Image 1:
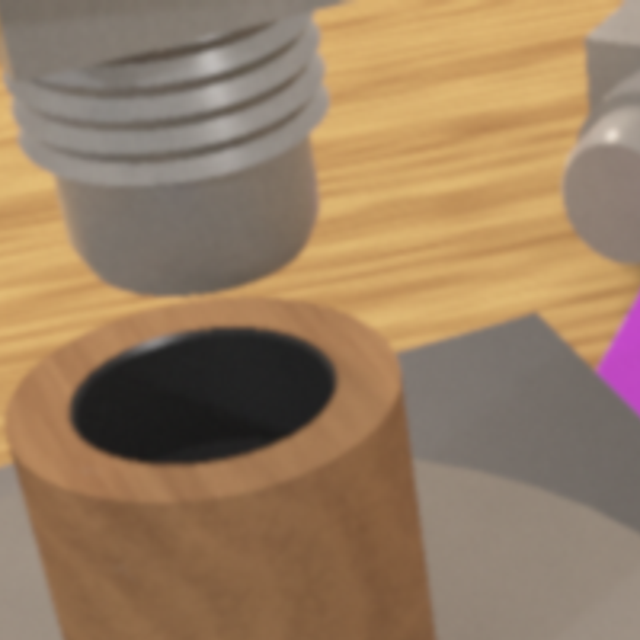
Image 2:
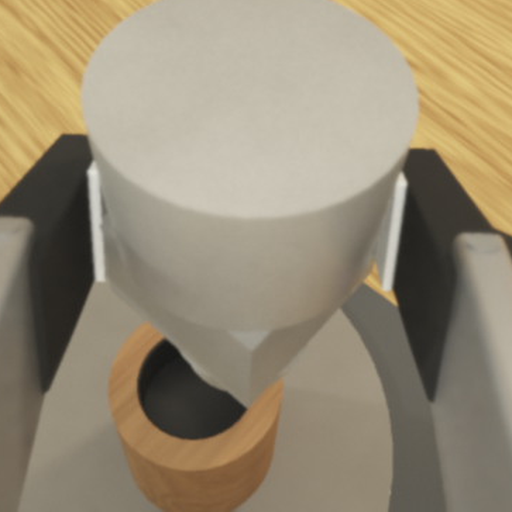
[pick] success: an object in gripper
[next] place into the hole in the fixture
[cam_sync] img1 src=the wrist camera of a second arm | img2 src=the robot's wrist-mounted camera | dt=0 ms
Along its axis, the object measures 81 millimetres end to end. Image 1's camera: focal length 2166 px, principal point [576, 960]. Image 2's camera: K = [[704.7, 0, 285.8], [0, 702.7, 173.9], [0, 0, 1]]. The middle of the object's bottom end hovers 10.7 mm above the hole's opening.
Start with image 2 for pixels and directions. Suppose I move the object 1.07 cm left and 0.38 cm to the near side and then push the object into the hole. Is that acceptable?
Yes. It's already straight, so go ahead.
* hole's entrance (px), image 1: [203, 392]
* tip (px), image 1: [199, 243]
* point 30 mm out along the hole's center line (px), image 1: [144, 104]
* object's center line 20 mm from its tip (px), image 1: [161, 48]
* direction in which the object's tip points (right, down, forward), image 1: [0.06, 0.71, 0.70]
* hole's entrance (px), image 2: [196, 380]
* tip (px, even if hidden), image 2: [242, 343]
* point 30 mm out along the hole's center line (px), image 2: [191, 319]
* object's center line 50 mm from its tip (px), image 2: [247, 213]
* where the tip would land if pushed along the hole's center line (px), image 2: [241, 363]
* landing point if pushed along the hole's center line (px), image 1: [218, 338]
